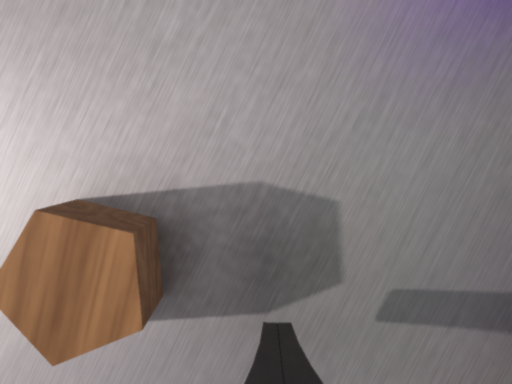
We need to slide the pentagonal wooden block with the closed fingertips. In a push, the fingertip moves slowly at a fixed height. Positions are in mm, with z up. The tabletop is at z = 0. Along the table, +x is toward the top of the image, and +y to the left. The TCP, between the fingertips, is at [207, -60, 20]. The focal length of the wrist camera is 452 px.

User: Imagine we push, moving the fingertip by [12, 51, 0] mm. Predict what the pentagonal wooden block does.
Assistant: It slides, and turns clockwise by about 15° (seen from above).
